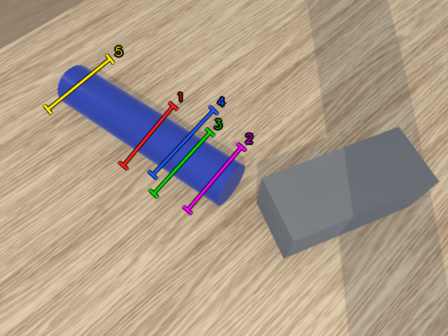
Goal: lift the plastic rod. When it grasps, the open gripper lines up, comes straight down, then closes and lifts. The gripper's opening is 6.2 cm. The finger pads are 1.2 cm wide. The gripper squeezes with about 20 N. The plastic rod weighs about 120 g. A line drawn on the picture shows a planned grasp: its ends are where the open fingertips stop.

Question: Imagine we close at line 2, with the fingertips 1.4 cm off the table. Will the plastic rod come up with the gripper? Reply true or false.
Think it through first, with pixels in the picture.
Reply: Open fingertips: (187, 210) and (241, 147)
Way in: clear.
The fingers overlap it by 1.9 cm from their tips.
Width at the pads: 3.3 cm
Once gripped, the pads press on it head-on.
Weight: about 120 g
Center of mass: (147, 131), 6.2 cm horizontally from the middle of where it's gripped
The pads can hold that.
Answer: true
